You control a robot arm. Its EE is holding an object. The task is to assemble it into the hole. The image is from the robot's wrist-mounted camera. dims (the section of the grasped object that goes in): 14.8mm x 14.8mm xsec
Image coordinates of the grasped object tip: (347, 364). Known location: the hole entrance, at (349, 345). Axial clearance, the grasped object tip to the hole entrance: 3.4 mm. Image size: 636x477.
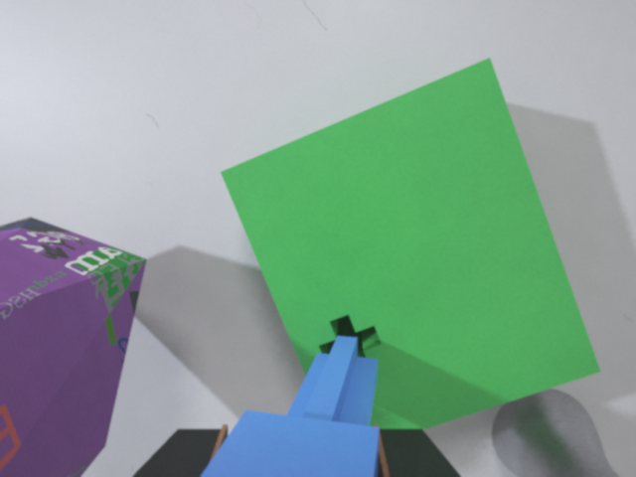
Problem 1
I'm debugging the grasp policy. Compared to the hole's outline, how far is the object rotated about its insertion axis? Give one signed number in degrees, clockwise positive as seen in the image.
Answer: 22°
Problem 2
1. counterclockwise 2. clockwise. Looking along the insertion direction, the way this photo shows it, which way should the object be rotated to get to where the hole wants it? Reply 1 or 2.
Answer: 1
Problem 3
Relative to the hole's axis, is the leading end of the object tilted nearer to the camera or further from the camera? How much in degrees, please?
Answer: 3° nearer
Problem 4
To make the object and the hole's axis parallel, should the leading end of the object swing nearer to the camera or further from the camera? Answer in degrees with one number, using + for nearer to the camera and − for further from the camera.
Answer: -3
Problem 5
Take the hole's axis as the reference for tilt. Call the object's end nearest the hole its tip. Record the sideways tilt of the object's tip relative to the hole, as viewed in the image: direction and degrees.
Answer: Right, 8°
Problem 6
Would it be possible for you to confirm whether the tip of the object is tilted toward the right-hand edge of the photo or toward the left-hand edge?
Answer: It is tilted toward the right-hand edge.
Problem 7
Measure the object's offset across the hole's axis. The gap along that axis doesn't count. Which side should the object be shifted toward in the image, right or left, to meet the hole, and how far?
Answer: Right, 0.6 mm
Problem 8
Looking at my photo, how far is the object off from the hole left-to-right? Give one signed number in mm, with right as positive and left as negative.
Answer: -0.6 mm
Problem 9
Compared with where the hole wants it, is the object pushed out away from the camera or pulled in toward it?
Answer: Pushed out
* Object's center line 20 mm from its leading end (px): (332, 411)
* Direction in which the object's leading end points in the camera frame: [0.22, -0.16, 0.96]
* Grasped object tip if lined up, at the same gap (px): (349, 350)
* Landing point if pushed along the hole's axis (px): (347, 358)
